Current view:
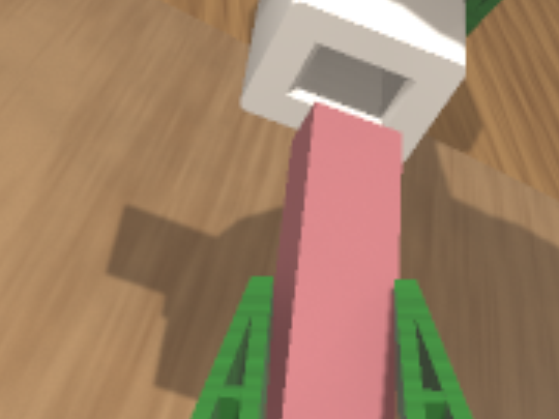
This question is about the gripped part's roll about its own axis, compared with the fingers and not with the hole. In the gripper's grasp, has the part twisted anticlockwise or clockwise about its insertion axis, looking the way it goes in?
Clockwise
